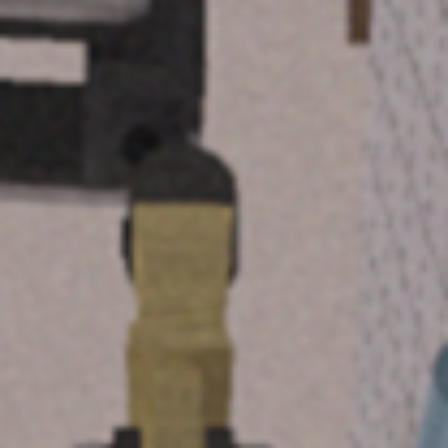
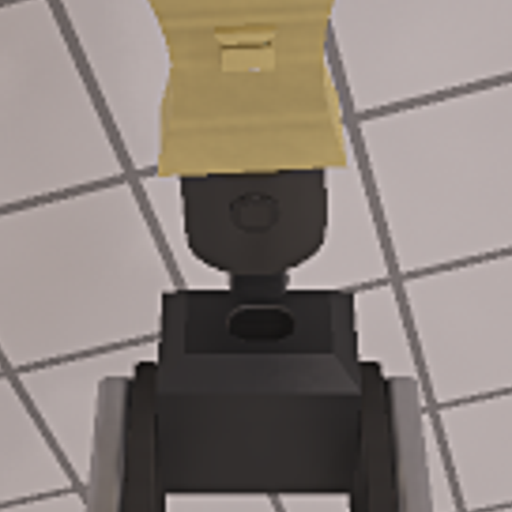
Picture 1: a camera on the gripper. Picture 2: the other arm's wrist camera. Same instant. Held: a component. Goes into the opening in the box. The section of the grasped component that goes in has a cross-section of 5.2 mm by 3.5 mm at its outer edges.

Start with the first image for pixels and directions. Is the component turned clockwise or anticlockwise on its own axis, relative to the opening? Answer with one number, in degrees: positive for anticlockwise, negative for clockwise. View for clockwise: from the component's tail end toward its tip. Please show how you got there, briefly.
Across its tip, its midline runs from (166, 149) to (202, 149)
Matched to the opening, that would run from (166, 148) to (202, 150)
So it's rolled about 2° anticlockwise
So: 2
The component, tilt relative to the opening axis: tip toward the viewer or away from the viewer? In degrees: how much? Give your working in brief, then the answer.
If it were straight, the component would be seen about 41° from end-on
It's seen about 39° from end-on
Its tail end leans 41 - 39 = 2° toward the viewer, so its tip points away from the viewer
So: 2° away
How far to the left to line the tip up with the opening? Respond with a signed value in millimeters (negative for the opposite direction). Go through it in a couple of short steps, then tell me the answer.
Tip at (184, 149), opening at (142, 147)
Gap along the axis ≈ 0.3 mm
Pushed straight in, it lands at (184, 147)
Its miss has a component of 42.0 px to the right
Scale that way ≈ 10.08 px/mm
Offset = 42.0 / 10.08 = 4.2 mm
So: 4.2
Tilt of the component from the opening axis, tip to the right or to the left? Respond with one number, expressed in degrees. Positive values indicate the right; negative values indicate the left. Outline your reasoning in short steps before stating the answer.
Tip at (184, 149)
30 mm back along its center line: (179, 372)
If it were straight, that would be at (186, 383)
The difference has a component of 7.1 px to the left
At about 11.73 px/mm, that's 7.1 / 11.73 = 0.6 mm
Its tail end leans asin(0.6 / 30) = 1° that way, so its tip points to the right
So: 1
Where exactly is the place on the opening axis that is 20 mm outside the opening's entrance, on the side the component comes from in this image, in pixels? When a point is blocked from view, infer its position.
(139, 295)
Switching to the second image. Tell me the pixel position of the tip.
(258, 285)
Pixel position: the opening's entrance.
(261, 322)
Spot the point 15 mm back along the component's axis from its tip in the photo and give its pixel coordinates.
(251, 149)
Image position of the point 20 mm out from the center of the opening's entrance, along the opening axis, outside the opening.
(263, 131)
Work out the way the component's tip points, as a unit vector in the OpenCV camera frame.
[0.05, 0.71, 0.70]
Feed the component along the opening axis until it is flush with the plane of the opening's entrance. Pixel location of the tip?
(258, 287)
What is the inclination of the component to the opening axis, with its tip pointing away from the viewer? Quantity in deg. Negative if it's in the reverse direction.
1
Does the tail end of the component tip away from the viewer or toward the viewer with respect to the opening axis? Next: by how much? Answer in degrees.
1° toward
